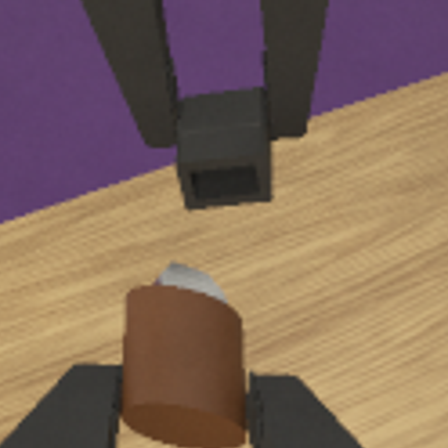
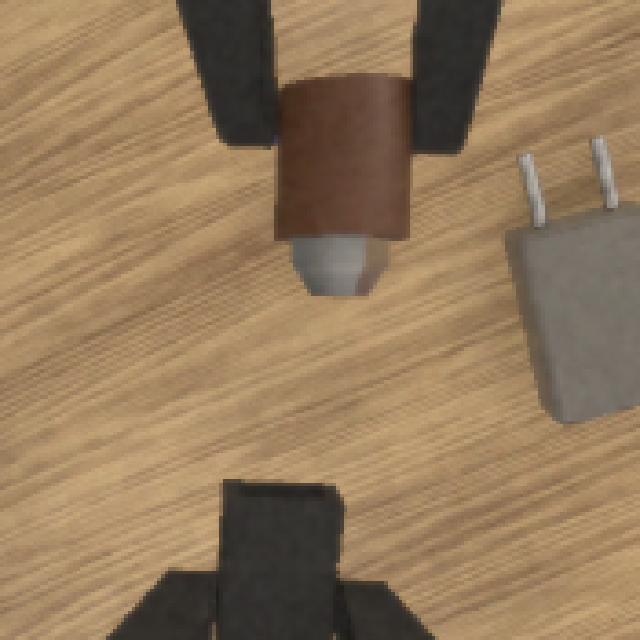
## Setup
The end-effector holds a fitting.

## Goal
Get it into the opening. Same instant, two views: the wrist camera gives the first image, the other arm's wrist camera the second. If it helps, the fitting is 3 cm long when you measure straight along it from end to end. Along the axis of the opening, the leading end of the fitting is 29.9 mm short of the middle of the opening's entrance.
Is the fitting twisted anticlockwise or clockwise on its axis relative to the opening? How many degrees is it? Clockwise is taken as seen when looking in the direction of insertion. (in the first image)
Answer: 39.8° clockwise
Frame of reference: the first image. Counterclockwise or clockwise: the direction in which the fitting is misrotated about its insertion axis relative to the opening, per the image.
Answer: clockwise
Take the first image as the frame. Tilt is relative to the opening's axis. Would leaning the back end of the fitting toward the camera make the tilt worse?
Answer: No
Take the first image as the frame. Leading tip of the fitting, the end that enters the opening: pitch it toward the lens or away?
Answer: Away
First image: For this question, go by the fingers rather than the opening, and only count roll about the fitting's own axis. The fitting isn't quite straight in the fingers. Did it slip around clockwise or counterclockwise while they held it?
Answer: It slipped around clockwise, 25.0 degrees.
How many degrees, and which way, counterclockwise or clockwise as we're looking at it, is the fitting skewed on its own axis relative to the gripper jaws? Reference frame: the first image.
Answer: 25.0 degrees clockwise
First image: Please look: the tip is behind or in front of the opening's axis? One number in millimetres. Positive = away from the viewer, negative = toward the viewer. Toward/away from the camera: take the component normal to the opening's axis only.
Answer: -4.2
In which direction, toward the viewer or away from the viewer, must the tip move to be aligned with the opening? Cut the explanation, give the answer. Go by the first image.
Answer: away
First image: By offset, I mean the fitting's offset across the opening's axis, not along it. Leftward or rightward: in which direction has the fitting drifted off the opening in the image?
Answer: Leftward
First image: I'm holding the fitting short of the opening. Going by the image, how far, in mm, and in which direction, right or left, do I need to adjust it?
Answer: 6.4 mm, right
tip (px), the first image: (184, 273)
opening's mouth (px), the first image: (224, 182)
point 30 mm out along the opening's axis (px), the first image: (221, 293)
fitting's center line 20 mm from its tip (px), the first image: (185, 372)
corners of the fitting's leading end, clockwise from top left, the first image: (171, 261), (207, 273), (197, 285), (161, 273)
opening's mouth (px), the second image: (282, 491)
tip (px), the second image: (338, 296)
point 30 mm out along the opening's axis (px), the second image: (296, 290)
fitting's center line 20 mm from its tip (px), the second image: (342, 155)
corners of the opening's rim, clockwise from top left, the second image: (238, 483), (321, 487), (327, 500), (240, 496)
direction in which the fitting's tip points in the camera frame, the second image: [-0.03, 0.99, 0.10]
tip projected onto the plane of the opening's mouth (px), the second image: (322, 503)
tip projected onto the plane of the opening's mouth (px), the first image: (192, 164)
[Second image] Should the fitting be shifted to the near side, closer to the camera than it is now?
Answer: No
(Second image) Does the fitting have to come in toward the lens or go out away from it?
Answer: out
